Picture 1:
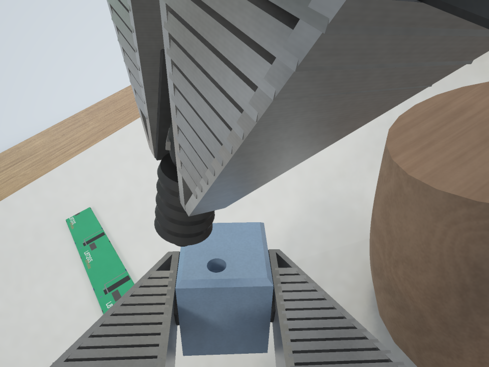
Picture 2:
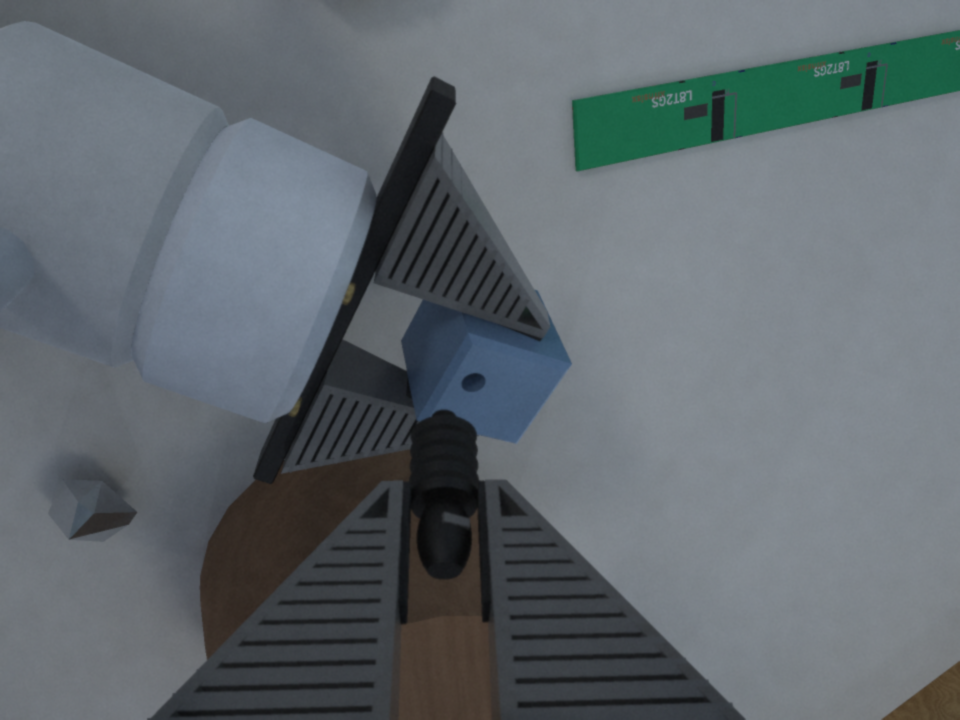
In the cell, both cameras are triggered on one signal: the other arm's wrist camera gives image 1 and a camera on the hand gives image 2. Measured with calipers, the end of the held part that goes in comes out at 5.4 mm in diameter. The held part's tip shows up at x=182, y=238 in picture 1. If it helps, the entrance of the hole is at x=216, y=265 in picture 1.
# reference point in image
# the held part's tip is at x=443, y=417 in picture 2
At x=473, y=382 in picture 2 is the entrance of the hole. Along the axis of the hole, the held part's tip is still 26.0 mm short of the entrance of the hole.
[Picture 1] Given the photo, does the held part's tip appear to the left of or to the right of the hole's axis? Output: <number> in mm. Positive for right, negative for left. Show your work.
Tip at x=182, y=238, hole at x=216, y=265
Gap along the axis ≈ 26.0 mm
Pushed straight in, it lands at x=188, y=309
Its miss has a component of 30.4 px left
Scale that way ≈ 3.41 px/mm
Offset = 30.4 / 3.41 = 8.9 mm
Answer: -8.9
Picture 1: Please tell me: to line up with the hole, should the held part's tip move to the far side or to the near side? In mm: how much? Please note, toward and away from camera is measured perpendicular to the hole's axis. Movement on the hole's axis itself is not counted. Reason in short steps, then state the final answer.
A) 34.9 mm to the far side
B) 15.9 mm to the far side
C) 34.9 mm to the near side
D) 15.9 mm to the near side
Picture 1: tip at x=182, y=238, hole at x=216, y=265
Picture 2: tip at x=443, y=417, hole at x=473, y=382
Let g be the gap along the axis, d the offset away from picture 1's camera, and s the offset to the right in picture 1
s ≈ -8.9 mm
In picture 1 it looks 6.6 mm out along the axis: 0.7 g + 0.71 d + 0.04 s = 6.6
In picture 2 it looks -7.9 mm across the axis (right is positive): 0.82 d - 0.58 s = -7.9
Solving: g = 26.1 mm, d = -15.9 mm
Answer: B
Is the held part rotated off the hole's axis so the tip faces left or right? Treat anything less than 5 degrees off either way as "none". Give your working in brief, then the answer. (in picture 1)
Tip at x=182, y=238
10 mm back along its center line: x=185, y=208
If it were straight, that would be at x=179, y=205
The difference has a component of 6.8 px right
At about 4.5 px/mm, that's 6.8 / 4.5 = 1.5 mm
Its back end leans asin(1.5 / 10) = 9° that way, so its tip points left
Answer: Left
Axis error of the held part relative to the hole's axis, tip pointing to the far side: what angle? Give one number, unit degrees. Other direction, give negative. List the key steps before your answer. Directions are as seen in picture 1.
Tip at x=182, y=238
10 mm back along its center line: x=185, y=208
If it were straight, that would be at x=179, y=205
The difference has a component of 2.9 px to the near side
At about 2.65 px/mm, that's 2.9 / 2.65 = 1.1 mm
Its back end leans asin(1.1 / 10) = 6° that way, so its tip points to the far side
Answer: 6
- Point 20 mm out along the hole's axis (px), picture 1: x=215, y=214
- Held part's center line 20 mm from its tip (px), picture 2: x=444, y=498
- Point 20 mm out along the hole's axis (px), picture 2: x=490, y=439
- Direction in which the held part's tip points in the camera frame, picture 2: [-0.04, -0.70, 0.71]
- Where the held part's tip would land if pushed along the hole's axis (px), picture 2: x=425, y=341
